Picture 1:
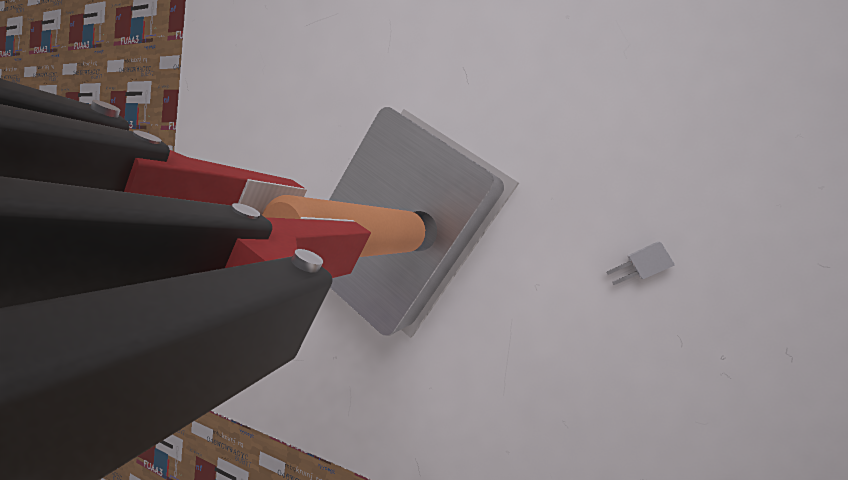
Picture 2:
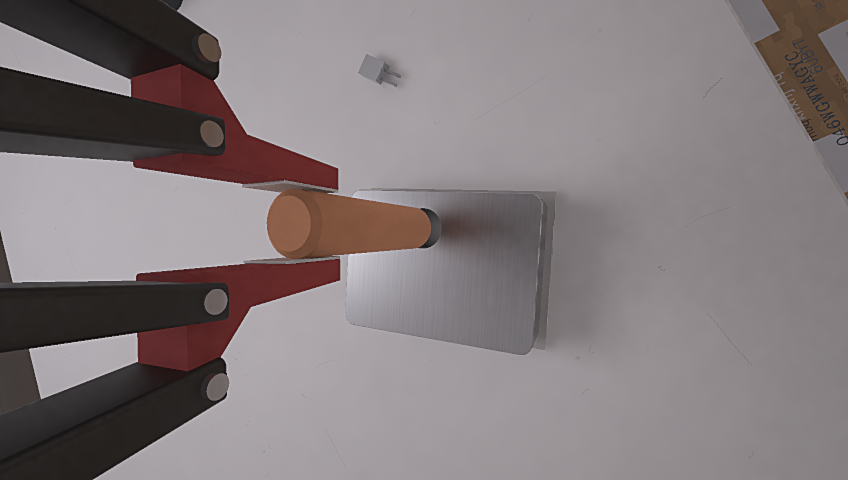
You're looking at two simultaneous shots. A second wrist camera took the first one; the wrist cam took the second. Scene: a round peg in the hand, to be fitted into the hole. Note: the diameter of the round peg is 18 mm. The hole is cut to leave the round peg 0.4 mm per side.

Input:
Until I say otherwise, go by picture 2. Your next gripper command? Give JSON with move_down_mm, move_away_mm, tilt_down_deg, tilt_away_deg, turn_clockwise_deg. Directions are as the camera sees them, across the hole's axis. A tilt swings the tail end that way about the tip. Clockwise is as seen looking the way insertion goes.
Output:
{"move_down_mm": 0.0, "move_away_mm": 0.3, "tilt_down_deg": 0, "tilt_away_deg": 0, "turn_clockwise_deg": 0}
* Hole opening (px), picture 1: (418, 231)
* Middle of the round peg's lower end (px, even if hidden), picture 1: (408, 231)
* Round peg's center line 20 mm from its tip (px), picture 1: (386, 231)
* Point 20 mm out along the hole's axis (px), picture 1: (399, 230)
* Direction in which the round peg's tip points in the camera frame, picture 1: [0.38, -0.01, 0.92]
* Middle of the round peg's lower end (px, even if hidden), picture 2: (413, 228)
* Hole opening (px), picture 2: (422, 228)
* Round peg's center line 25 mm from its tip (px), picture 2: (386, 227)
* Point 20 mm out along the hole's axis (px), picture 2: (404, 227)
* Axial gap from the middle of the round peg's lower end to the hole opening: 11 mm
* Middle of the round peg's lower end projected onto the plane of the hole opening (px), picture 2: (423, 228)
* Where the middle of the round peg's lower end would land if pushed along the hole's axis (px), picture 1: (418, 231)
